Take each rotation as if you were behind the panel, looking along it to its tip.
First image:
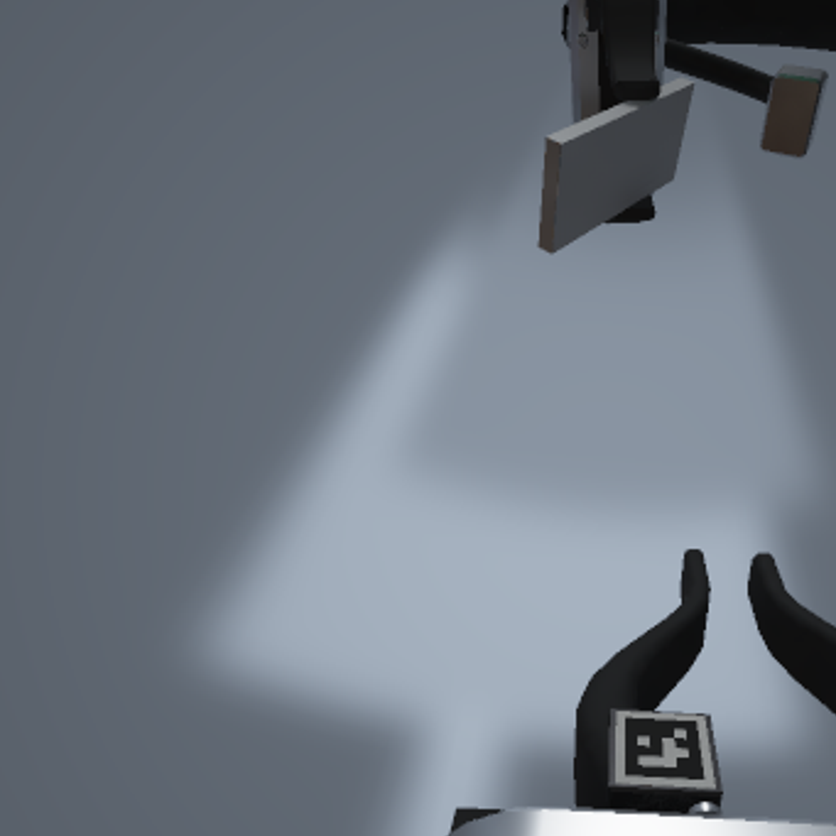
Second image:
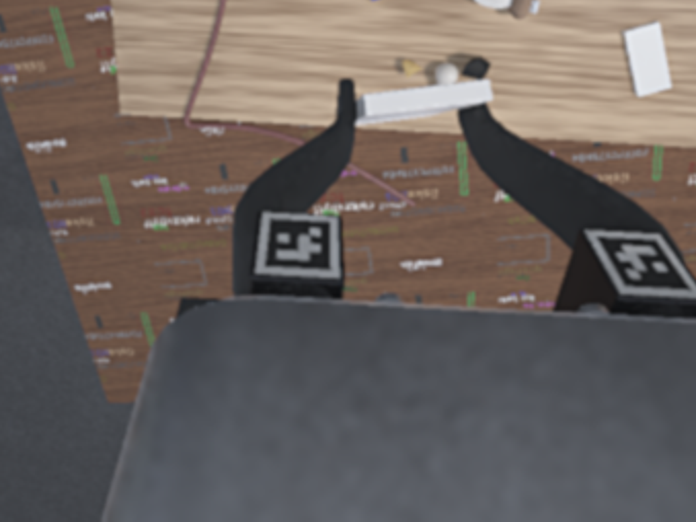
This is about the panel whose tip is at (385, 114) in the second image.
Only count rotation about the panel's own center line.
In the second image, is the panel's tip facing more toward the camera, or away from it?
Away

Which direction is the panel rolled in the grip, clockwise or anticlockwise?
Anticlockwise
